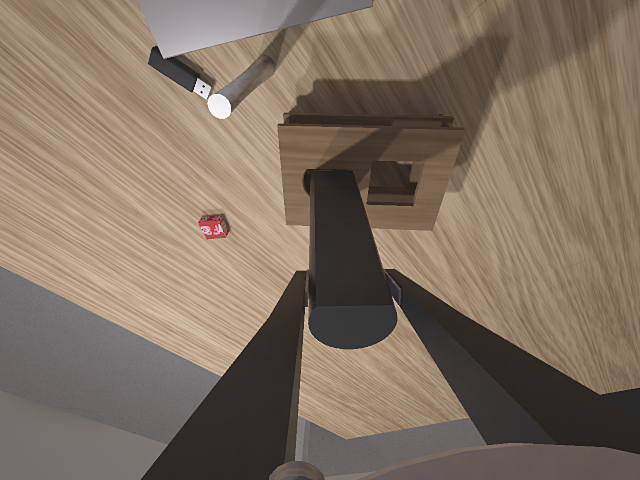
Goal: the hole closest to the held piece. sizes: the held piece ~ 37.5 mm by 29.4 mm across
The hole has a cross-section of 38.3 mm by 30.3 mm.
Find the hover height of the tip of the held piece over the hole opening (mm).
2.2 mm

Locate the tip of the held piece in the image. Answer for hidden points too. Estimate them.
(332, 183)

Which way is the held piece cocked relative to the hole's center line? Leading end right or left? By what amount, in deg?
left, 4 degrees

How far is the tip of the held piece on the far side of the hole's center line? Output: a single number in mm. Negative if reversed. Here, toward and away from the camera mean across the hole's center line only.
-1.0

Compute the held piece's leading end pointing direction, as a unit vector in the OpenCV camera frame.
[-0.02, -0.58, 0.82]

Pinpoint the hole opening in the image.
(326, 182)

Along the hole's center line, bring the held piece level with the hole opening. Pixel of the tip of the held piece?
(332, 181)

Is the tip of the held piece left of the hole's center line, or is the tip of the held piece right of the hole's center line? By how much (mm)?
right, 5.5 mm

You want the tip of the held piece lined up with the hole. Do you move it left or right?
left

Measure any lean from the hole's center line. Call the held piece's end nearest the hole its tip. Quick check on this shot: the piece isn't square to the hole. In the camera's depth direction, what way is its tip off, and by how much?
Away from the camera, 5°

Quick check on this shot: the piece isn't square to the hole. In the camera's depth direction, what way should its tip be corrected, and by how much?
Toward the camera, 5°

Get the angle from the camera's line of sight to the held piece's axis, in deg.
25 degrees
